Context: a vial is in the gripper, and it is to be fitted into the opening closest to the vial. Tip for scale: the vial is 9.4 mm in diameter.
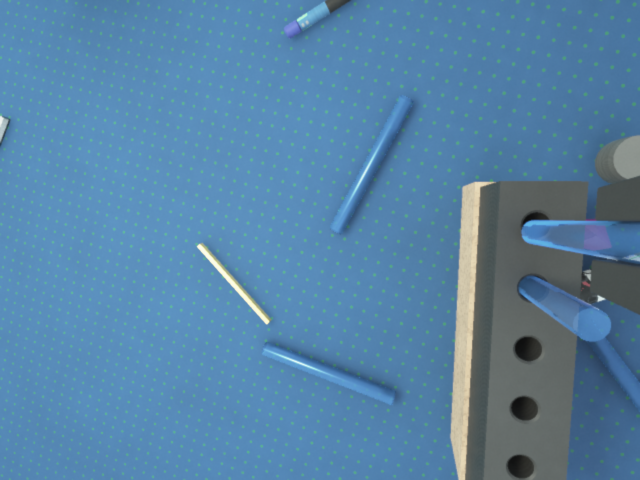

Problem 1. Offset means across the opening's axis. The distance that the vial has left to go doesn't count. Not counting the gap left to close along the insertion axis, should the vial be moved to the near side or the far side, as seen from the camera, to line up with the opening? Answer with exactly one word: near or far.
far
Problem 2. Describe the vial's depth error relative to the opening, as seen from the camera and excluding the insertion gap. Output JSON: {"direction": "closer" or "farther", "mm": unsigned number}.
{"direction": "closer", "mm": 1.7}
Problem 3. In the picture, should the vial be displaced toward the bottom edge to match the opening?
No
